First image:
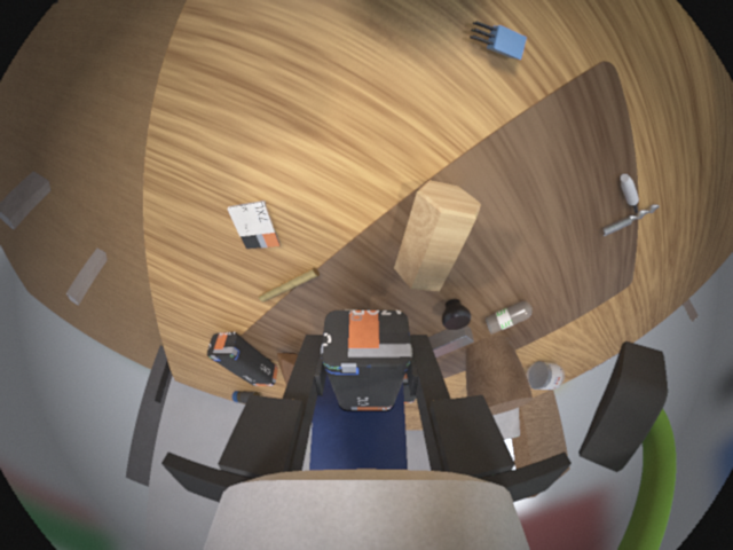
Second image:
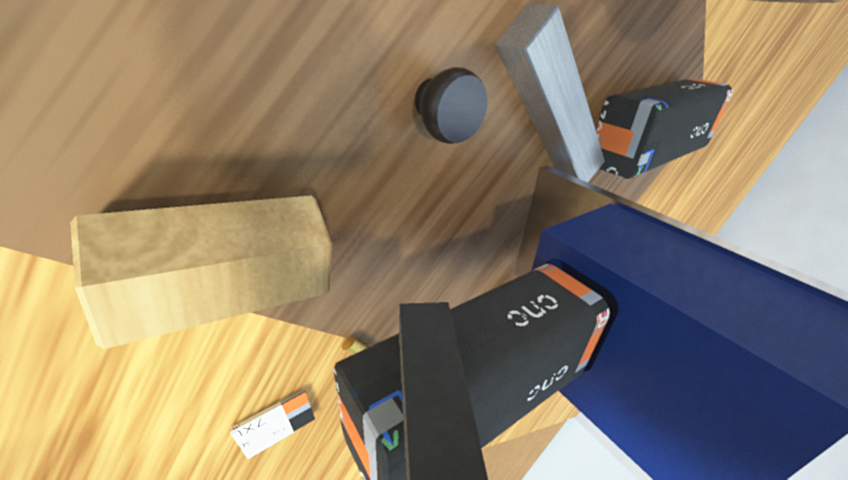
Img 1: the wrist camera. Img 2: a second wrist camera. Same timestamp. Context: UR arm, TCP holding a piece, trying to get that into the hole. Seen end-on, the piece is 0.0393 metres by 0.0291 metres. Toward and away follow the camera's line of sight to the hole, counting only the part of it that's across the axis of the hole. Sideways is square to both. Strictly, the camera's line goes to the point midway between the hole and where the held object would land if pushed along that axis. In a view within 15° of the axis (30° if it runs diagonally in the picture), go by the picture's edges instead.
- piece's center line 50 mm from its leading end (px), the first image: (366, 365)
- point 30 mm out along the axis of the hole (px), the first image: (366, 379)
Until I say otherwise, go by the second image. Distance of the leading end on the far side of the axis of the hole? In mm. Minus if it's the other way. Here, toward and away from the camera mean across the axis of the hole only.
0.0
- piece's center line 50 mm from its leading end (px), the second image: (460, 380)
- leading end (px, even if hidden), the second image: (562, 319)
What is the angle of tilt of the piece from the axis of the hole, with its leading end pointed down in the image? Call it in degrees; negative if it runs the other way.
0
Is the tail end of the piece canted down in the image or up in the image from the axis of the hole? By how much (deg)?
0°
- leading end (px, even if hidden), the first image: (366, 391)
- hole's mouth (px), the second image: (567, 315)
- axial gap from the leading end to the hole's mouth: 3.2 mm
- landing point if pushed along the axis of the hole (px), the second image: (567, 315)
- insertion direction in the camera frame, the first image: [0.00, 0.68, 0.74]
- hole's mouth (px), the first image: (366, 392)
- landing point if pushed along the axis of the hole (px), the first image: (366, 392)
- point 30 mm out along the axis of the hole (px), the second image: (512, 348)
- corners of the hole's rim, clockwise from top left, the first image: (339, 372), (393, 372), (395, 411), (337, 411)
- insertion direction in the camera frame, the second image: [0.83, -0.28, 0.49]
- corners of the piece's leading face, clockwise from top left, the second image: (545, 260), (612, 304), (578, 376), (525, 329)
